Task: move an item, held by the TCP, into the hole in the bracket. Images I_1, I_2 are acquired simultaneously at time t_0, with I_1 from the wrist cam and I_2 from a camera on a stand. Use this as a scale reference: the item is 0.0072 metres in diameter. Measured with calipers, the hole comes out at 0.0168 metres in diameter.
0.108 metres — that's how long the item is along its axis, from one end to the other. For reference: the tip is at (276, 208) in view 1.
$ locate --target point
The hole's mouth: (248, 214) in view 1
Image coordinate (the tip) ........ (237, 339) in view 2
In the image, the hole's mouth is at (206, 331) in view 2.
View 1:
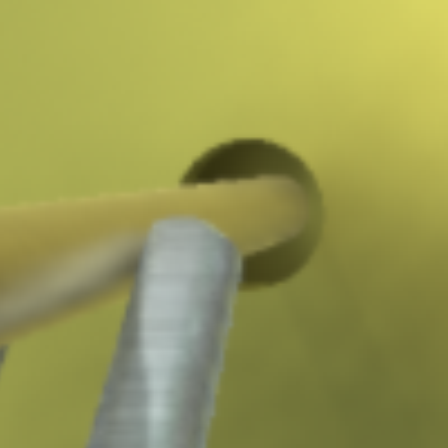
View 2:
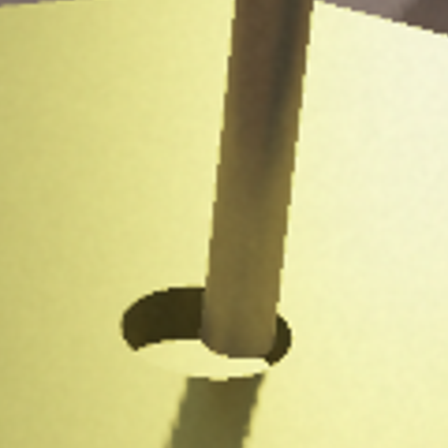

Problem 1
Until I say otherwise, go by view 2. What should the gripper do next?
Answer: It's lined up and straight, so guide it straight in.
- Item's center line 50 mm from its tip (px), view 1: (134, 242)
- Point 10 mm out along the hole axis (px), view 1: (227, 219)
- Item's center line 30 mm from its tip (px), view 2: (267, 62)
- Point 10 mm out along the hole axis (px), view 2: (216, 242)
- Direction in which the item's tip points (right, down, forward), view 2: [-0.06, 0.81, 0.58]
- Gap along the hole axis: 0.2 mm
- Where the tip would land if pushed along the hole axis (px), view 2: (236, 340)
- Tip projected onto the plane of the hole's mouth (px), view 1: (277, 208)
